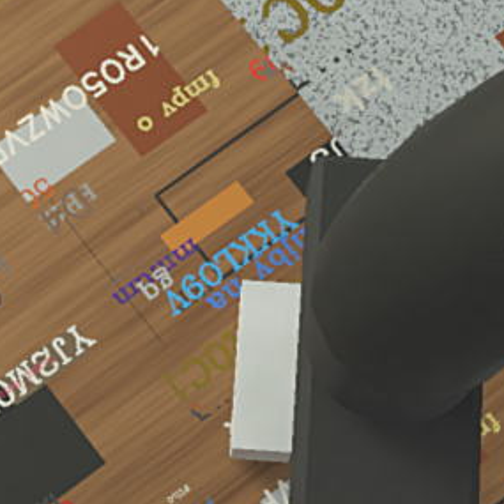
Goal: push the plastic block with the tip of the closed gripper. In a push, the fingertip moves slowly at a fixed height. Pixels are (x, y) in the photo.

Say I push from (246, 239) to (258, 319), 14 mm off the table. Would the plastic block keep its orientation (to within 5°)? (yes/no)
yes
